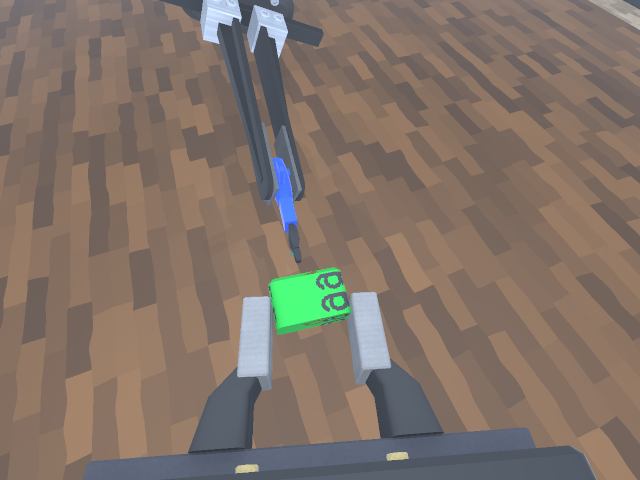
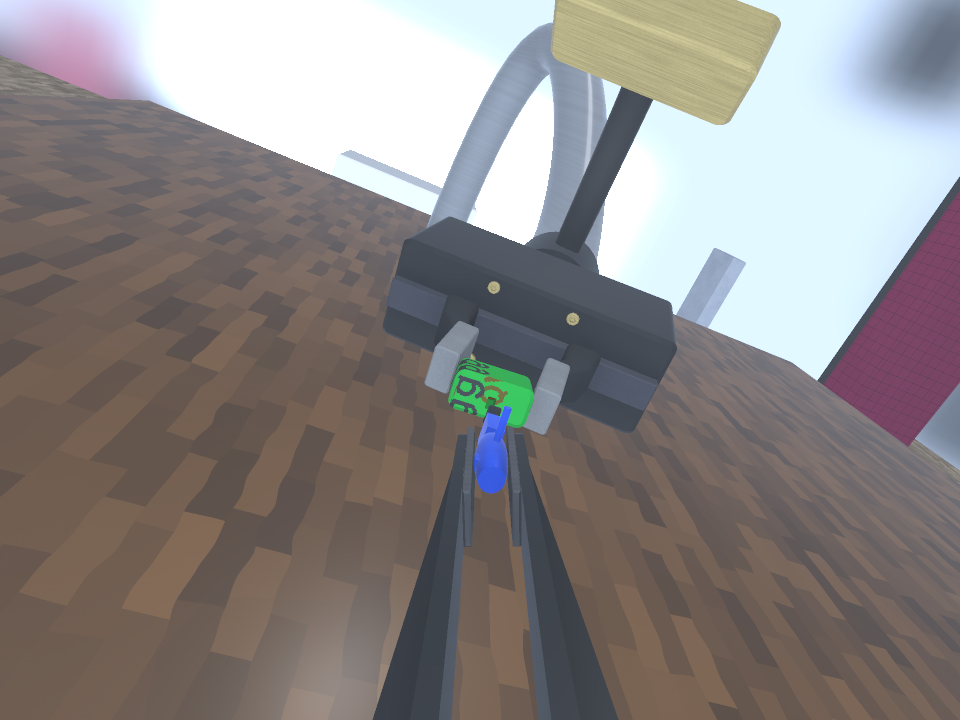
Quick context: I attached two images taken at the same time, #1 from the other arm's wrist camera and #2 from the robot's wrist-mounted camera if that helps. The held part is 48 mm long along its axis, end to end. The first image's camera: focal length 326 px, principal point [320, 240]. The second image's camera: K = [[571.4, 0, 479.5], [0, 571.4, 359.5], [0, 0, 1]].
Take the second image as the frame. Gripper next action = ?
It's lined up and straight, so push it straight in.

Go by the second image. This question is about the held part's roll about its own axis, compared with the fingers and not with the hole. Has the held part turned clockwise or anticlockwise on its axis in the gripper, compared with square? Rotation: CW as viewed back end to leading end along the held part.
clockwise

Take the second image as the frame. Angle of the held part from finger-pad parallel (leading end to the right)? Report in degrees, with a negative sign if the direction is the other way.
0
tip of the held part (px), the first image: [299, 261]
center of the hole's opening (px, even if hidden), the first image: [303, 278]
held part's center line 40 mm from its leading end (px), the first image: [279, 177]
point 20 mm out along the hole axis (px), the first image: [292, 231]
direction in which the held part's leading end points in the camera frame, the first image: [0.24, 0.89, -0.40]
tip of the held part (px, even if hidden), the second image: [490, 411]
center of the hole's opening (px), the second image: [490, 403]
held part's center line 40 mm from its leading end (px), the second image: [491, 465]
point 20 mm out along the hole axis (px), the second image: [491, 425]
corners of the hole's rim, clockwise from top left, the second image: [488, 396], [496, 398], [492, 410], [484, 408]
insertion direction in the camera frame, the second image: [0.01, -0.24, 0.97]
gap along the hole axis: 7 mm
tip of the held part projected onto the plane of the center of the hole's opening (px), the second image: [490, 404]
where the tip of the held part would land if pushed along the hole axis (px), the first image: [303, 279]
